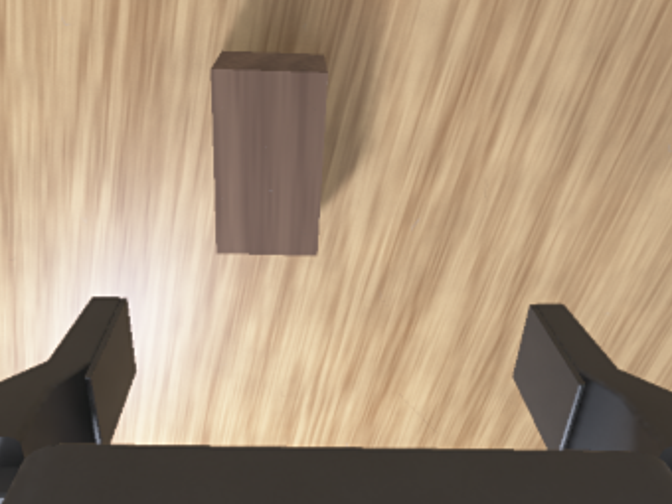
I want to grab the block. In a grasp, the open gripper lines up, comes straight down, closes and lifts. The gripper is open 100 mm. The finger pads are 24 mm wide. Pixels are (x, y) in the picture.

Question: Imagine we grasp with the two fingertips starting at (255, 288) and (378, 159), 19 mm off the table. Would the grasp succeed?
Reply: No.
